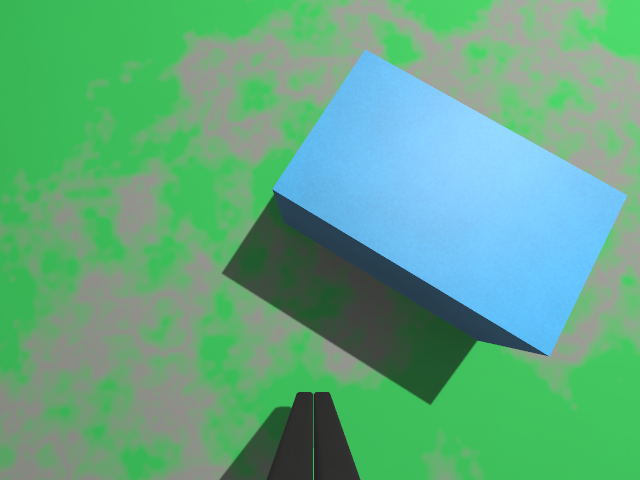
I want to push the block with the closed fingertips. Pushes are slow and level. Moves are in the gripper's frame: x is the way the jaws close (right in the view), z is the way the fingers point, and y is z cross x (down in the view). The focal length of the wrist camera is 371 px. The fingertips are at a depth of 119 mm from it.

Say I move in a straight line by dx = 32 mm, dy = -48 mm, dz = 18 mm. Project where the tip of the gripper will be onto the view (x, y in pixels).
(405, 241)

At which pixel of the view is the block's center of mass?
(427, 211)

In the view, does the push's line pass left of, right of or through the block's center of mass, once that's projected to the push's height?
Through it

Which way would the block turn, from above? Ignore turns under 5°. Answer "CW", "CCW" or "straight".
straight

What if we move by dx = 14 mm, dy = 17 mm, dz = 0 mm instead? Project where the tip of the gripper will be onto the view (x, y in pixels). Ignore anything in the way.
(357, 445)

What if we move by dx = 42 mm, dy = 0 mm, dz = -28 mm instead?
(482, 465)

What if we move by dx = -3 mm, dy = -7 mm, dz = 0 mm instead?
(305, 378)
